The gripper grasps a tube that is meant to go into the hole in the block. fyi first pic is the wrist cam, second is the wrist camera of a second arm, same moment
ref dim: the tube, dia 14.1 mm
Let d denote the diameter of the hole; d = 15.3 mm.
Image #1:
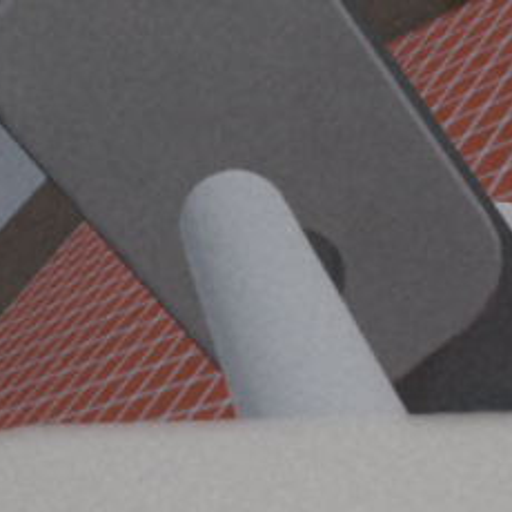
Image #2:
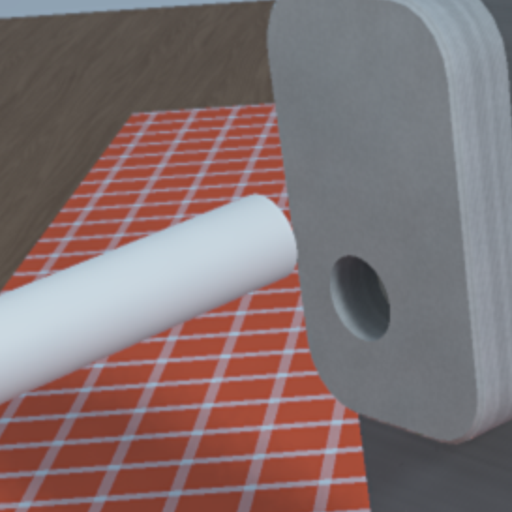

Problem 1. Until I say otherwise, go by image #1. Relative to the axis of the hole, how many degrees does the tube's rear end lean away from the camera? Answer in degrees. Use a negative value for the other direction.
3

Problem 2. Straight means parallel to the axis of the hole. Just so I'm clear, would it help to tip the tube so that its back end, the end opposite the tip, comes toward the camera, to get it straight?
Yes

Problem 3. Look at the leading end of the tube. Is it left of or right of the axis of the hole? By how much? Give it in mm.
Left, 4.6 mm

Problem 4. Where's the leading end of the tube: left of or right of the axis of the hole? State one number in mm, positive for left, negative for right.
4.6

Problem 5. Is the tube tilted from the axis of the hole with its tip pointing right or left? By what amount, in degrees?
Left, 1°

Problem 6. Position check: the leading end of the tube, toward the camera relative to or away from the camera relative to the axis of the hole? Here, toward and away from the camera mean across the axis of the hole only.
Toward

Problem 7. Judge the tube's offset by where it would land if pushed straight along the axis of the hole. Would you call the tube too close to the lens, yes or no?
Yes
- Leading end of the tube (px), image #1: (235, 225)
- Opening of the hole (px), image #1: (293, 279)
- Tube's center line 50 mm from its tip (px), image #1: (304, 384)
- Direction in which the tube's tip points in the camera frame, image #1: [-0.21, -0.50, 0.84]
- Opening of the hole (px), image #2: (359, 298)
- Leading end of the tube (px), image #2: (267, 236)
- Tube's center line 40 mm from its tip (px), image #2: (58, 325)
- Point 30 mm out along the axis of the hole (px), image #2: (220, 353)
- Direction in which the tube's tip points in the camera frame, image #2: [0.65, -0.42, 0.64]
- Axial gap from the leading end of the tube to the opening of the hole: 17.4 mm
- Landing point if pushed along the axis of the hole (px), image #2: (348, 208)
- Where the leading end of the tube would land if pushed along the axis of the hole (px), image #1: (223, 193)

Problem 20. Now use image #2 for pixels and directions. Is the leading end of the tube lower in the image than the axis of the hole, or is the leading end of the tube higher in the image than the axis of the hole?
Higher
